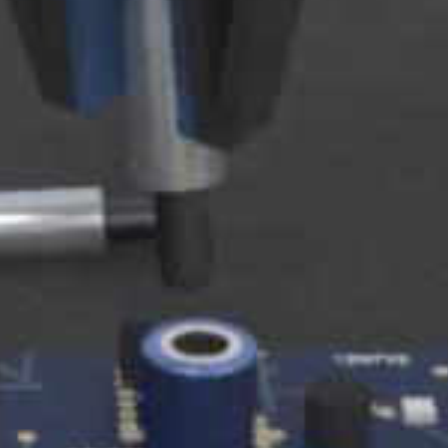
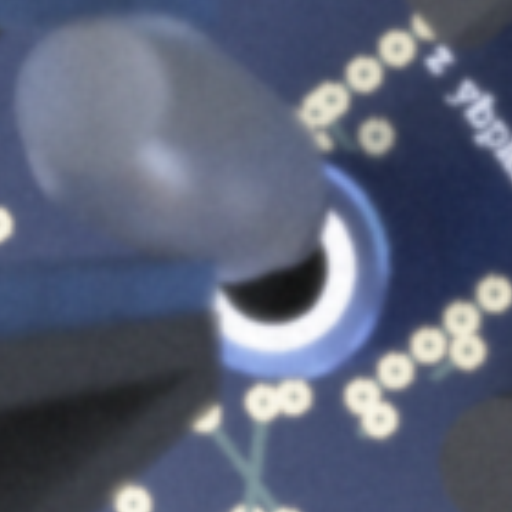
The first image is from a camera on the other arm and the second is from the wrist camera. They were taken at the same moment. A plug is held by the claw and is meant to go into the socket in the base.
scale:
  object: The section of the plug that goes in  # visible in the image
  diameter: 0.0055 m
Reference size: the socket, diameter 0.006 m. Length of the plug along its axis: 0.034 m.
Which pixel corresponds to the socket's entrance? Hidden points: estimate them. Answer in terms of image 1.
(200, 344)
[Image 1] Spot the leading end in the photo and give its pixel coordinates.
(187, 285)
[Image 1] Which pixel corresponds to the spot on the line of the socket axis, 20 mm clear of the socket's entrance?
(205, 159)
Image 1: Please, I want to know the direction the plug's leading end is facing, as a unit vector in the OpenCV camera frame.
[0.08, 0.97, 0.22]
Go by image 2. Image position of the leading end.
(276, 215)
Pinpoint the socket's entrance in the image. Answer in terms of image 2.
(273, 267)
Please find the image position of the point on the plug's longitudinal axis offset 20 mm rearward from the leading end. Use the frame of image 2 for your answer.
(180, 153)
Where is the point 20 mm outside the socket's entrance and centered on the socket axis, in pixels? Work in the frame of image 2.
(142, 289)
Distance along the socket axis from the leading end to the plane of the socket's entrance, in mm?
5.0 mm
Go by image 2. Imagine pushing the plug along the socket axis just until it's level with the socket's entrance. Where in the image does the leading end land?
(305, 211)
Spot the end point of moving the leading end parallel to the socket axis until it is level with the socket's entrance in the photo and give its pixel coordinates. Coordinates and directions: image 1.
(186, 330)
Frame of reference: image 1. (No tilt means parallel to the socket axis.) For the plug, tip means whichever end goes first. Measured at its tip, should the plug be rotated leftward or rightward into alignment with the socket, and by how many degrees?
Leftward, 5°
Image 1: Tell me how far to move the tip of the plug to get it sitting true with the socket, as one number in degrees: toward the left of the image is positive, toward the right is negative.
5°
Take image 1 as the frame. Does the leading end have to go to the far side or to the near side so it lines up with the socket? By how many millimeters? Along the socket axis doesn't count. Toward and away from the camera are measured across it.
2.9 mm to the near side
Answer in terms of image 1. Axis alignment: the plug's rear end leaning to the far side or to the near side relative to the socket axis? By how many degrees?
9 deg to the far side
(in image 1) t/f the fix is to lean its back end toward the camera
true
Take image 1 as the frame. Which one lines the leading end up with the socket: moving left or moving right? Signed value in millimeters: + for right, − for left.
+1.5
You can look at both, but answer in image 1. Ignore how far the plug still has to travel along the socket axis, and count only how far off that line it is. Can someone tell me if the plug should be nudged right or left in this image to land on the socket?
It should be nudged right.
